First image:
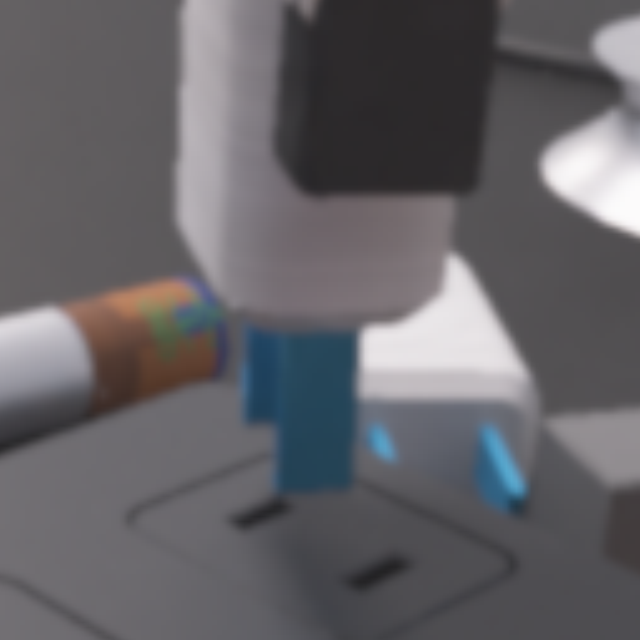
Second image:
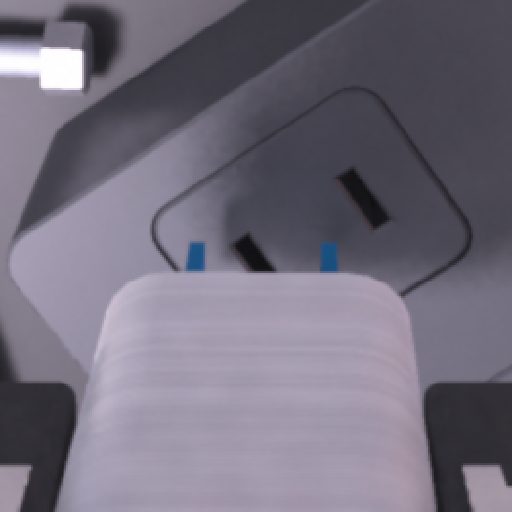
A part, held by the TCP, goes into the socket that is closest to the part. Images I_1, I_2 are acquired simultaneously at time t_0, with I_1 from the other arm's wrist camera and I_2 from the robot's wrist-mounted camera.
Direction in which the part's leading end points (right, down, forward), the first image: [-0.01, 0.91, 0.42]
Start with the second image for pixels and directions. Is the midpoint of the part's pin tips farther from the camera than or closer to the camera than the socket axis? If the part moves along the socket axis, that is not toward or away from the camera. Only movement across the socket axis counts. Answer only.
Farther
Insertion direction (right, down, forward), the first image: [-0.03, 0.90, 0.43]
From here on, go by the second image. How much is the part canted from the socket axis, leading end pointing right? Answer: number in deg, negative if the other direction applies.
1
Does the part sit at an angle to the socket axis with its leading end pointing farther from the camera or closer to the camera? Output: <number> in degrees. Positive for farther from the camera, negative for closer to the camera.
-1
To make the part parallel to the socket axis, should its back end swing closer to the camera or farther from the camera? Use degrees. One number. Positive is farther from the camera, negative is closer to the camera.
-1
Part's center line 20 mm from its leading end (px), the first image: (308, 231)
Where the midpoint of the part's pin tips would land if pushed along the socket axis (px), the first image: (289, 513)
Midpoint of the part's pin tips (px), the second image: (263, 270)
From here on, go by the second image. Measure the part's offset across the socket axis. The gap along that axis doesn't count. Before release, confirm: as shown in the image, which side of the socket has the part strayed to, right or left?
Left
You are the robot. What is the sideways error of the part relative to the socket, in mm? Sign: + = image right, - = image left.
-4.9 mm
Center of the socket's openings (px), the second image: (311, 234)
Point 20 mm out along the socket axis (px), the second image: (317, 327)
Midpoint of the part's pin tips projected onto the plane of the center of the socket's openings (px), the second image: (263, 247)
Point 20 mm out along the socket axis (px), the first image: (341, 318)
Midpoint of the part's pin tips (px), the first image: (294, 456)
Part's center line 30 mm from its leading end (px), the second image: (253, 444)
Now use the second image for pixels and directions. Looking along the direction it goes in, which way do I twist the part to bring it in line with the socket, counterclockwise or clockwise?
Twist it 35° counterclockwise.
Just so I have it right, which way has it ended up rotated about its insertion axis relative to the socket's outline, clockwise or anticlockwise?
Clockwise
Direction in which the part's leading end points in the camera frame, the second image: [0.02, -0.31, 0.95]
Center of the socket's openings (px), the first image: (319, 540)
